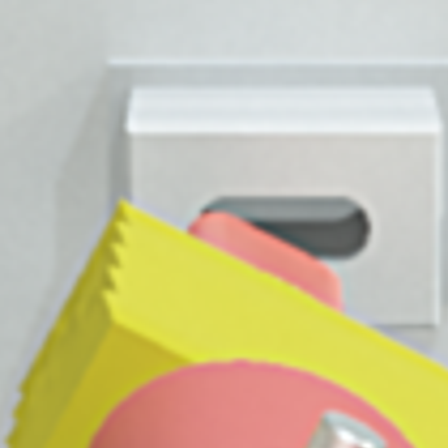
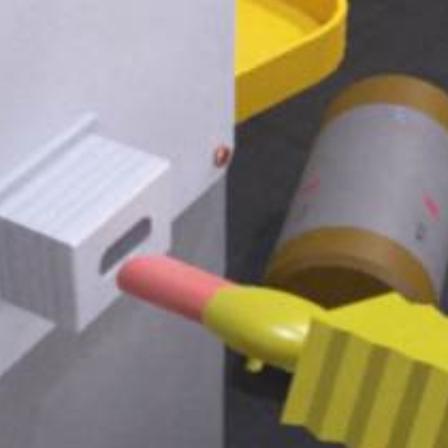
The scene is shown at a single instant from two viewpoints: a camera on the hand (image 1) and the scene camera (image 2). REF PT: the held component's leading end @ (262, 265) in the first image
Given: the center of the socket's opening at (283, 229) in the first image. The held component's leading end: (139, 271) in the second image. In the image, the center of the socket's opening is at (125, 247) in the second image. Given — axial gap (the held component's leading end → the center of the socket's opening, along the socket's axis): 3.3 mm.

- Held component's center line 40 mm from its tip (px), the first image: (262, 432)
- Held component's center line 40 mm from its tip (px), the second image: (394, 375)
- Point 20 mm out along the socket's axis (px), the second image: (246, 295)
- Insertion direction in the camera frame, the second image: [-0.83, -0.34, 0.45]
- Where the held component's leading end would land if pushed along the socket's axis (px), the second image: (120, 263)
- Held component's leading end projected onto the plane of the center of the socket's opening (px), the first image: (262, 253)
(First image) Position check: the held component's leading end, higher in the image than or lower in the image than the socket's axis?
Lower
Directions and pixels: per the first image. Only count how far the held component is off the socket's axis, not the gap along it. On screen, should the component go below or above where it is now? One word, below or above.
above
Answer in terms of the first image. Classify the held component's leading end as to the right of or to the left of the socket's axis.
Left
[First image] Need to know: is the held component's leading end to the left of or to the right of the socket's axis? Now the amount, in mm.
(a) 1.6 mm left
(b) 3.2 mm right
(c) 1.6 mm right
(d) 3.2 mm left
a
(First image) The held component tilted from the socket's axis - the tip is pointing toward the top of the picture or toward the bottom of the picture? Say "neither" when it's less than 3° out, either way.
neither
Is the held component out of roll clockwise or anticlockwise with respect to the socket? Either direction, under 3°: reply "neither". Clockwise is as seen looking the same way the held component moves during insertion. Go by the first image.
Clockwise
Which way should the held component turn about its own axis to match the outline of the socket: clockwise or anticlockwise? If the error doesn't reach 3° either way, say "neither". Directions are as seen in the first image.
Anticlockwise
